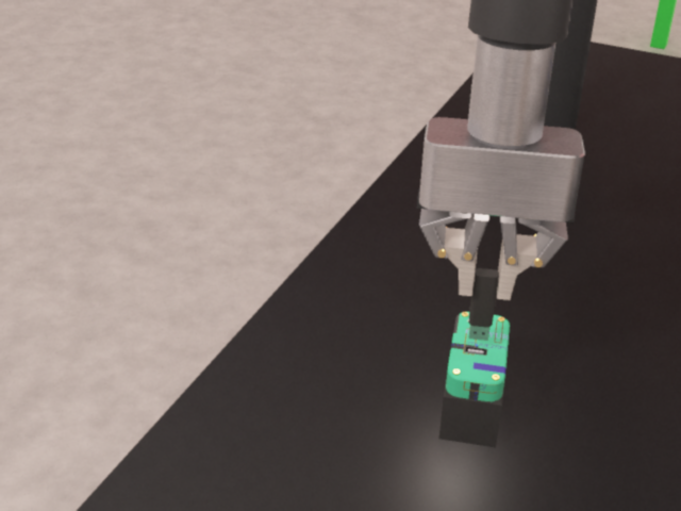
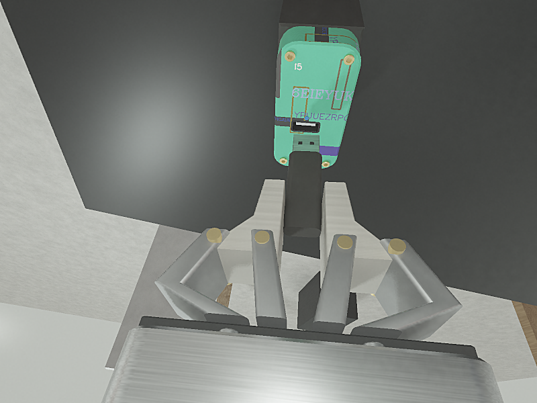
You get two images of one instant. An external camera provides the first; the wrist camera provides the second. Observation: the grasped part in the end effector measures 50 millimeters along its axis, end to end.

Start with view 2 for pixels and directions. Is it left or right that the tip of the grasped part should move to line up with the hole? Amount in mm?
0.7 mm left

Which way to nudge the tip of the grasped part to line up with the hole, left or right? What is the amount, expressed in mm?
0.7 mm left

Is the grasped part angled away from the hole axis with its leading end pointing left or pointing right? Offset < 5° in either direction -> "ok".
ok

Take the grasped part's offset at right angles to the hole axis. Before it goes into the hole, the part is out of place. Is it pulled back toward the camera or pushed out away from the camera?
Pulled back

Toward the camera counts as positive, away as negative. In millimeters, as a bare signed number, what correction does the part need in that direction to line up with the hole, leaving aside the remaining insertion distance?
-1.1

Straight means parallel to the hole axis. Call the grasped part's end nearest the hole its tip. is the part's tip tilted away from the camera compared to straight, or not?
no

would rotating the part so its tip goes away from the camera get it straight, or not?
yes
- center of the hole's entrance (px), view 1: x=475, y=350
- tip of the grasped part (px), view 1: x=478, y=337
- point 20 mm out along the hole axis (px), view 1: x=479, y=325
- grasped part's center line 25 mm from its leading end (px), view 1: x=482, y=306
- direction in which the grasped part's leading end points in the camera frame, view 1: [-0.01, 0.80, 0.60]
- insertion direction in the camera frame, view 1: [-0.03, 0.83, 0.55]
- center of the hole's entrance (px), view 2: x=305, y=126
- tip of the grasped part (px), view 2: x=306, y=137
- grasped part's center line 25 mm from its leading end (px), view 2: x=304, y=179
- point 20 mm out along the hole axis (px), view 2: x=304, y=155
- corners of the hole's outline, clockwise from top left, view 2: x=293, y=121, x=318, y=123, x=317, y=131, x=292, y=129
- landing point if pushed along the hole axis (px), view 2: x=306, y=125
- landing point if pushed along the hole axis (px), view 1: x=476, y=349

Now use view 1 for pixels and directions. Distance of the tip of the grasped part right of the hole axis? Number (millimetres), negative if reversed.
+0.6

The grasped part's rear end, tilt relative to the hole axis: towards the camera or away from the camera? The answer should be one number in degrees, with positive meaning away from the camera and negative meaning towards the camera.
-3

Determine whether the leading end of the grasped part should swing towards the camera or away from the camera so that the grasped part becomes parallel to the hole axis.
towards
